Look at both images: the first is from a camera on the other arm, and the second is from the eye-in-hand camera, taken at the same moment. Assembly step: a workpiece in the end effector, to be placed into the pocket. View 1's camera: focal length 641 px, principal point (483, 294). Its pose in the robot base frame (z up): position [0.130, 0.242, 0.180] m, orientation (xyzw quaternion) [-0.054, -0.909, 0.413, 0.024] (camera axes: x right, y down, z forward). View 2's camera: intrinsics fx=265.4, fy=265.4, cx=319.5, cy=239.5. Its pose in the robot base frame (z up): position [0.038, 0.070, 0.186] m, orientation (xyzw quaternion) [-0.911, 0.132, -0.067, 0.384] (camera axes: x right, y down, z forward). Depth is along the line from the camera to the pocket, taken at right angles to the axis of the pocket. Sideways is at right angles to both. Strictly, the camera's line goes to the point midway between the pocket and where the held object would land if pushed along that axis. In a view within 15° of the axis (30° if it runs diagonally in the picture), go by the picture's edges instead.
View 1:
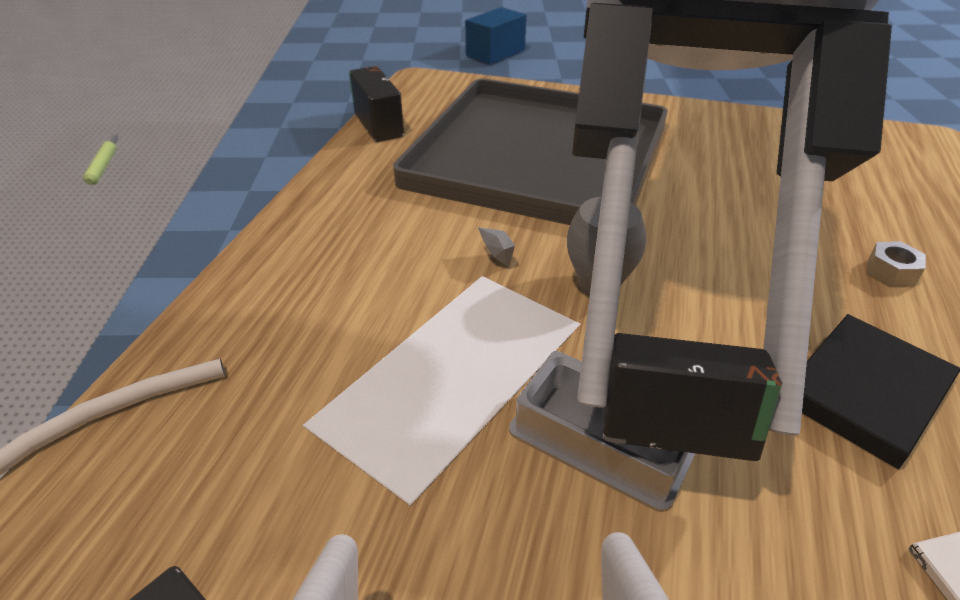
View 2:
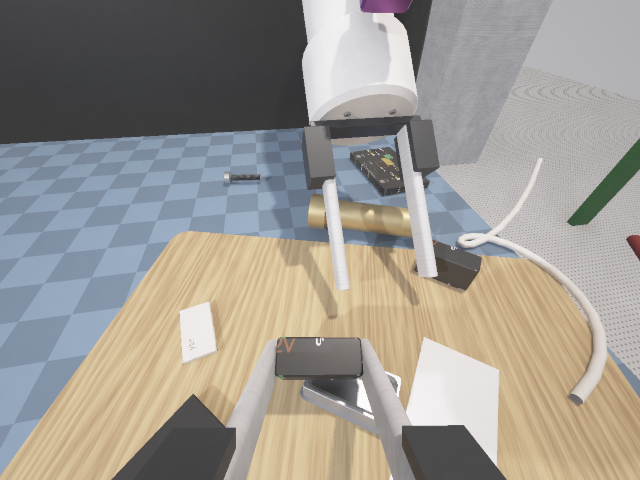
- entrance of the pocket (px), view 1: (607, 406)
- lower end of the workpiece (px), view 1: (677, 433)
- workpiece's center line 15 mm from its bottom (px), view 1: (685, 392)
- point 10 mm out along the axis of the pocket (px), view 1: (612, 386)
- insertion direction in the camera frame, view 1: [0.00, 0.75, 0.66]
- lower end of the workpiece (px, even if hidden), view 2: (318, 362)
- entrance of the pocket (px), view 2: (352, 381)
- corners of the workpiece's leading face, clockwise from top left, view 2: (283, 346), (352, 347), (354, 378), (281, 378)
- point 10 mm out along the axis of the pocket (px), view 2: (354, 375)
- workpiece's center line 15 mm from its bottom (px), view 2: (318, 359)
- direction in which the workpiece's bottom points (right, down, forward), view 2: [-0.03, 0.51, 0.86]
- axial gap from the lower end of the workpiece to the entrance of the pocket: 3.9 mm
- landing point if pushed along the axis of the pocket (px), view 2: (318, 364)
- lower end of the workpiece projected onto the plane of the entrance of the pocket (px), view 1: (674, 440)
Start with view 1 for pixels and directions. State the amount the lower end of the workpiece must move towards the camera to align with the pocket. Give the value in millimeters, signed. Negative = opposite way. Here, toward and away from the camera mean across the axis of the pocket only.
-5.5
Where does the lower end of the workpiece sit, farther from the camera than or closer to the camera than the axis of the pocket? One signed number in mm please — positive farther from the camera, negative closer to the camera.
-5.5
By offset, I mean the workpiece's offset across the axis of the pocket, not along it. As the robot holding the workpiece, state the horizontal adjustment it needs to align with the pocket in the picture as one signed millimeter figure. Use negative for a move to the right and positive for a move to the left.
+22.1 mm
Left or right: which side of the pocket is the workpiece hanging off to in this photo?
right
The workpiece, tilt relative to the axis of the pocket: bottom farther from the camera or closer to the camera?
closer
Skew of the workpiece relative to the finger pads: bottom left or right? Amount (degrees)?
1.4° right
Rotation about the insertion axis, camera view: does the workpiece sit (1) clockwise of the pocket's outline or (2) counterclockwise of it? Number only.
2
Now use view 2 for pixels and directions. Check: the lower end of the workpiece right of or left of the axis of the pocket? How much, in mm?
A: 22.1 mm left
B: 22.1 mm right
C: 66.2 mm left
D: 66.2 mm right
A
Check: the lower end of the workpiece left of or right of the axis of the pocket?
left
